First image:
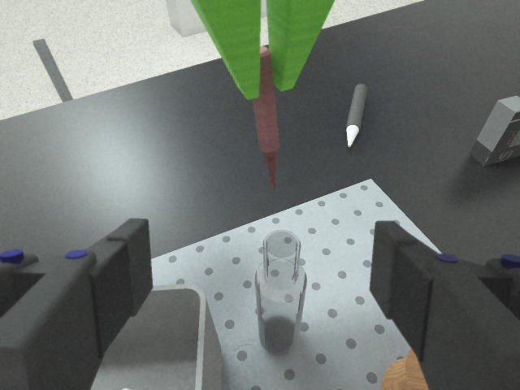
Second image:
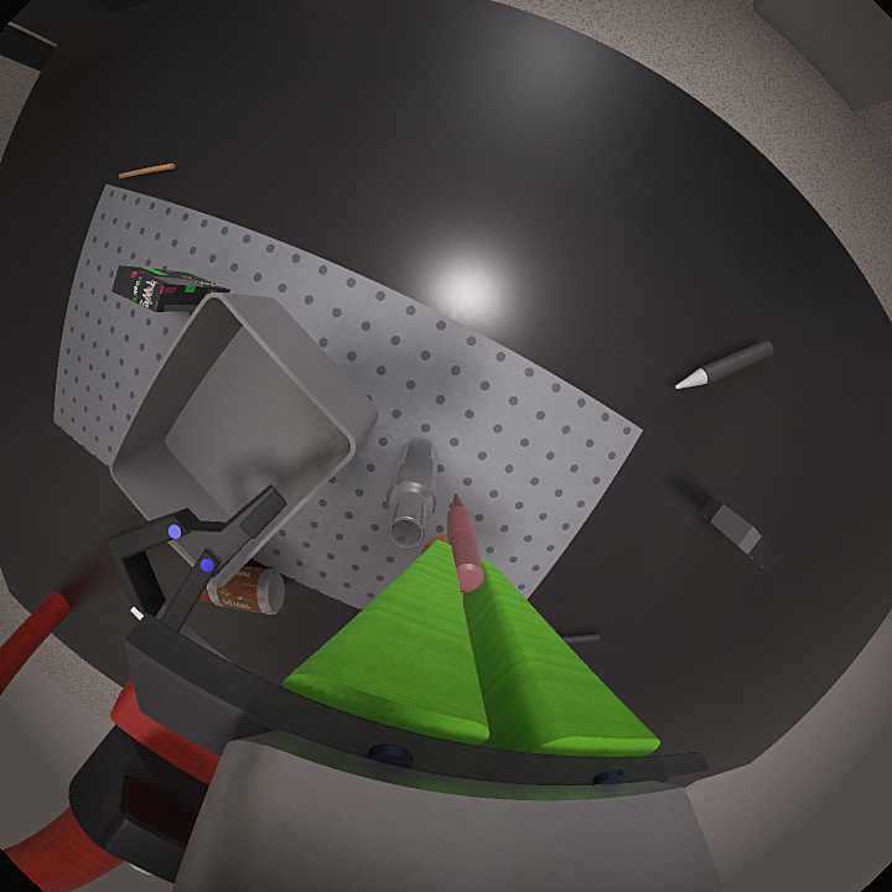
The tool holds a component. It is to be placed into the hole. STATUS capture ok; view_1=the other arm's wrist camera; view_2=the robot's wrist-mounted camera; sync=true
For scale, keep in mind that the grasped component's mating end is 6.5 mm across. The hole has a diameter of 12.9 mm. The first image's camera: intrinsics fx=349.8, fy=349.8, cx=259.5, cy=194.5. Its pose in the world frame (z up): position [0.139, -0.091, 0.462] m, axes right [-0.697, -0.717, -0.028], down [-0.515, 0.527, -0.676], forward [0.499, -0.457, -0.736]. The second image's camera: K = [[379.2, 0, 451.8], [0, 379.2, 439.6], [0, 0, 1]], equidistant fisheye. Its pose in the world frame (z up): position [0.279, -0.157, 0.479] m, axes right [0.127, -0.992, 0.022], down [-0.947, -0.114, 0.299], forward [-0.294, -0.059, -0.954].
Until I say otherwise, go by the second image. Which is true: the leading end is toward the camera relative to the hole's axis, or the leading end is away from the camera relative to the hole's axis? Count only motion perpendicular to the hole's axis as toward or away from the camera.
Toward
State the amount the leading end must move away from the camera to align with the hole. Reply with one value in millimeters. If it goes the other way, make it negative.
21.2
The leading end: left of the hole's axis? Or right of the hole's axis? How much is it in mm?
19.1 mm right
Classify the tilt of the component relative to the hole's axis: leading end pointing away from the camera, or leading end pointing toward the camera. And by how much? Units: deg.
7° away
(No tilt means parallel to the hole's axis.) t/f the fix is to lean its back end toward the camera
false
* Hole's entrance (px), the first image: (281, 244)
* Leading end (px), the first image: (274, 188)
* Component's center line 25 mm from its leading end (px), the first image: (268, 142)
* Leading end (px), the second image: (455, 495)
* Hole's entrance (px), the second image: (405, 533)
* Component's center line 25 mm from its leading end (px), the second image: (459, 519)
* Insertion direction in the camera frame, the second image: [-0.02, -0.30, 0.95]
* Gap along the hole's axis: 3.6 mm
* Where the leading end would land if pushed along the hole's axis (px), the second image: (455, 491)
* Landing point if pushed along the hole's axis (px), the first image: (274, 193)
